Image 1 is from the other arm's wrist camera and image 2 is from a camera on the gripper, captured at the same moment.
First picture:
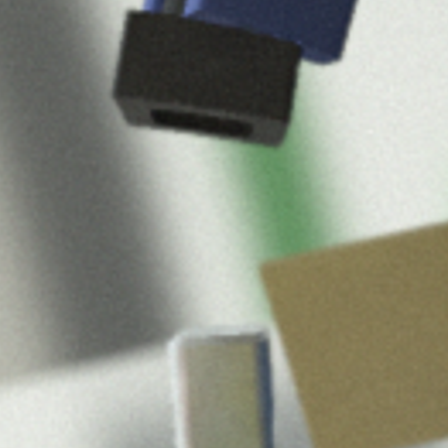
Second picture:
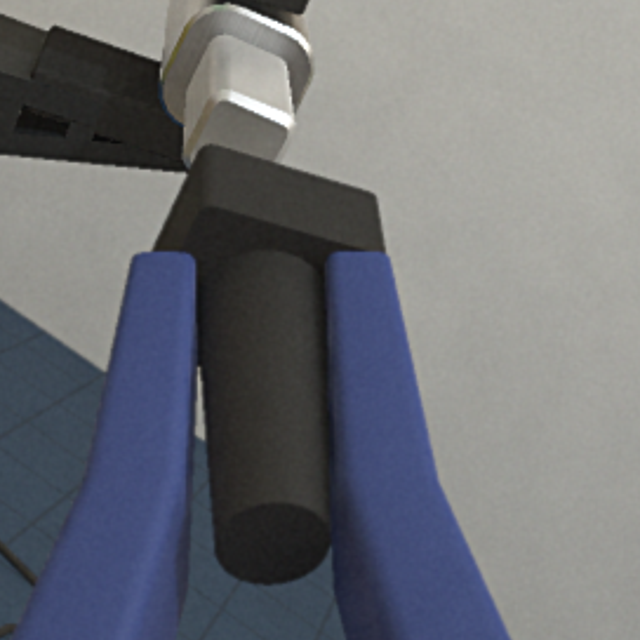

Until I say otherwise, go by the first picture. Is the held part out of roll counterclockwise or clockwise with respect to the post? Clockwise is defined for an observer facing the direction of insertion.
counterclockwise
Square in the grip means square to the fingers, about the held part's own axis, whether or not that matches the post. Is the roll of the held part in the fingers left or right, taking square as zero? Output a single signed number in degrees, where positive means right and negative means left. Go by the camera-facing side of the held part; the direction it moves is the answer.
-22
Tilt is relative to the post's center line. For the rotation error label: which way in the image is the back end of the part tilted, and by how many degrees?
Right, 13°
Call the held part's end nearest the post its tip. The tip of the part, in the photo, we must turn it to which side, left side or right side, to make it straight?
right
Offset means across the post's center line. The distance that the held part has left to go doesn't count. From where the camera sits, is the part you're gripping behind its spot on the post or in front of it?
Behind
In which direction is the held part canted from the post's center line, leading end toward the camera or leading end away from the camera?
toward
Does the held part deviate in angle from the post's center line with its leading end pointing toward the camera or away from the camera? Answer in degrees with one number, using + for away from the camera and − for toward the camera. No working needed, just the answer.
-6
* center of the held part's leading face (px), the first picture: (202, 123)
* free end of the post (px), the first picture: (220, 330)
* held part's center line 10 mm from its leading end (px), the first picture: (216, 36)
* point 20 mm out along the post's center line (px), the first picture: (206, 144)
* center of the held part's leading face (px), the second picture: (257, 237)
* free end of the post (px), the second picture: (239, 145)
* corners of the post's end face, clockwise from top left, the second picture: (219, 96), (291, 127), (258, 194), (186, 164)
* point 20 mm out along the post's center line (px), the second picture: (241, 224)
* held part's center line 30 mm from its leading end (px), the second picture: (270, 490)
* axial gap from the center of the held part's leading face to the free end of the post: 22 mm
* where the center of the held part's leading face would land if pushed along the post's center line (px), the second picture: (252, 147)
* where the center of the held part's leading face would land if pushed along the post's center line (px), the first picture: (217, 328)
